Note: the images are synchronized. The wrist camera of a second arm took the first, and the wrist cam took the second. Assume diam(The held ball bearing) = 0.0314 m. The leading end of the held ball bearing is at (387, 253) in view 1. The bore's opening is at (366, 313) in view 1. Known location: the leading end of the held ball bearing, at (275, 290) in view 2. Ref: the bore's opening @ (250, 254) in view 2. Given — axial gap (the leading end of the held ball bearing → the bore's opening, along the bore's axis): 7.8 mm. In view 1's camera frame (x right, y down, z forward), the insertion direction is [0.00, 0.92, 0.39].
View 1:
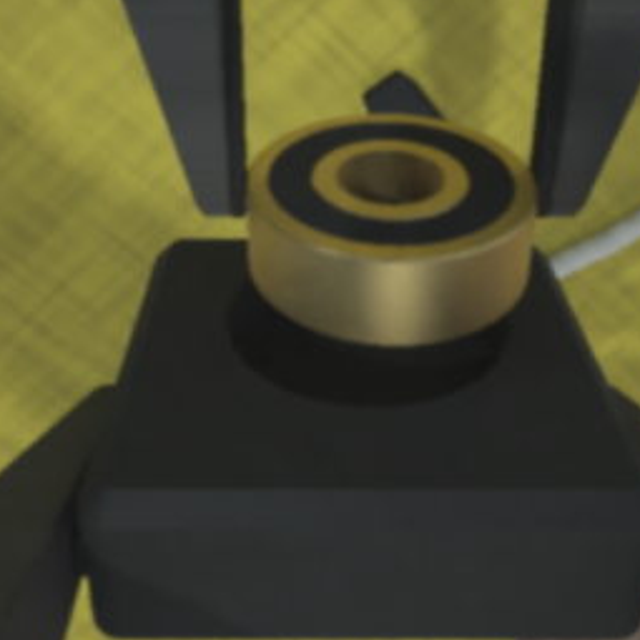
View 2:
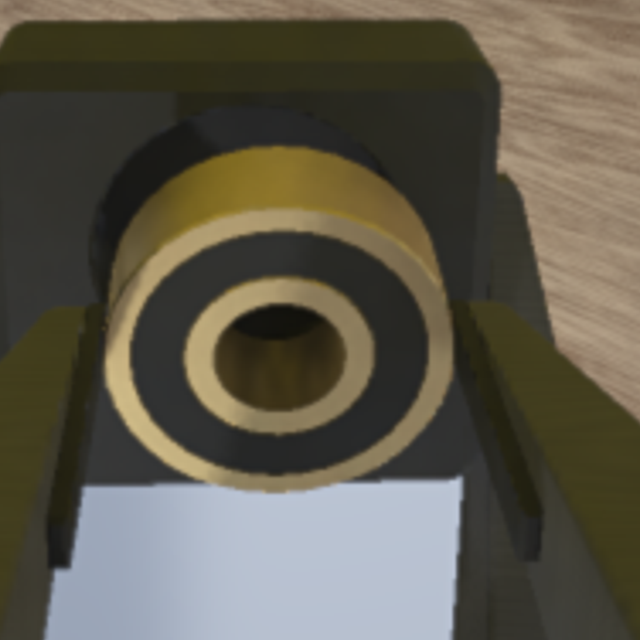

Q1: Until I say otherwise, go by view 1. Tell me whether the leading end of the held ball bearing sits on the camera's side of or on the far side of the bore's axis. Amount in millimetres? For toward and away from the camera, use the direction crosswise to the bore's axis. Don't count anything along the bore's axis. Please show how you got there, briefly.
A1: View 1: leading end at (387, 253), bore at (366, 313)
View 2: leading end at (275, 290), bore at (250, 254)
Let g be the gap along the axis, d the offset away from view 1's camera, and s the offset to the right in view 1
s ≈ 2.2 mm
In view 1 it looks 6.8 mm out along the axis: 0.83 g + 0.55 d - 0.01 s = 6.8
In view 2 it looks 3.5 mm out along the axis: 0.48 g - 0.87 d + 0.12 s = 3.5
Solving: g = 7.8 mm, d = 0.6 mm
Answer: 0.6 mm to the far side

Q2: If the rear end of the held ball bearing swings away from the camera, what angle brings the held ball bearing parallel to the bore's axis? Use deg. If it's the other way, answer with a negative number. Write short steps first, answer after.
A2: If it were straight, the held ball bearing would be seen about 60° from end-on
It's seen about 55° from end-on
Its rear end leans 60 - 55 = 5° towards the camera, so its leading end points away from the camera
Answer: 5

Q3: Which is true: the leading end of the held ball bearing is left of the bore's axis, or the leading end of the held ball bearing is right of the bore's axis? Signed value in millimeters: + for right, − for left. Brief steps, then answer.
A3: Leading end at (387, 253), bore at (366, 313)
Gap along the axis ≈ 7.8 mm
Pushed straight in, it lands at (384, 310)
Its miss has a component of 18.4 px right
Scale that way ≈ 8.57 px/mm
Offset = 18.4 / 8.57 = 2.1 mm
Answer: 2.1

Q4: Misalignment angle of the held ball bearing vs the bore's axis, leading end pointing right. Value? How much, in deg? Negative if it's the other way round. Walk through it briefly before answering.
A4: Leading end at (387, 253)
10 mm back along its center line: (390, 176)
If it were straight, that would be at (390, 173)
The difference has a component of 0.4 px right
At about 9.22 px/mm, that's 0.4 / 9.22 = 0.0 mm
Its rear end leans asin(0.0 / 10) = 0° that way
Answer: 0
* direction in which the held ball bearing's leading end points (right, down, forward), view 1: [0.00, 0.88, 0.48]
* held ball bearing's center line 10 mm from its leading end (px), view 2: (279, 358)
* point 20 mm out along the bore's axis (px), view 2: (256, 368)
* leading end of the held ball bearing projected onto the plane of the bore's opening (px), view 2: (271, 250)

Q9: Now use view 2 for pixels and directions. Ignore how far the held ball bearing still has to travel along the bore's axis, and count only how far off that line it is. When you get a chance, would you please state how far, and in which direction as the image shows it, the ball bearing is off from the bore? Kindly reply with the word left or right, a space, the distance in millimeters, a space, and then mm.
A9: right 2.2 mm
